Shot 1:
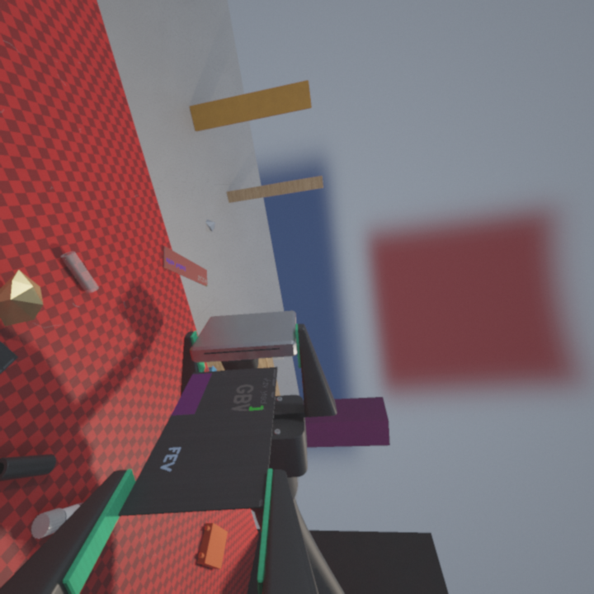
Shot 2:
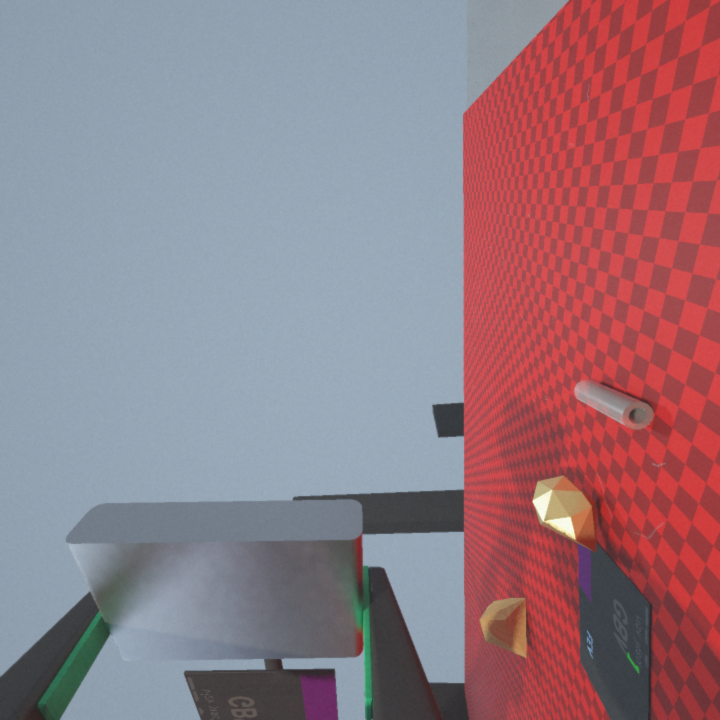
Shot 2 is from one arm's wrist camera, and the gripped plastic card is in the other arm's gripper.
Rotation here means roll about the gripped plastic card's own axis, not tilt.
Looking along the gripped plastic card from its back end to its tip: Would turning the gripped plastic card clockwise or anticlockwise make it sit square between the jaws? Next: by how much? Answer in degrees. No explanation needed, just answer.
5 degrees clockwise
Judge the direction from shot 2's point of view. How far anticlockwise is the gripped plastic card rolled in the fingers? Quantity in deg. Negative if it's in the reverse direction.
-5
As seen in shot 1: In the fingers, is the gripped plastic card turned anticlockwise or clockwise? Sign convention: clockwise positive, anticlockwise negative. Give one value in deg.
-5
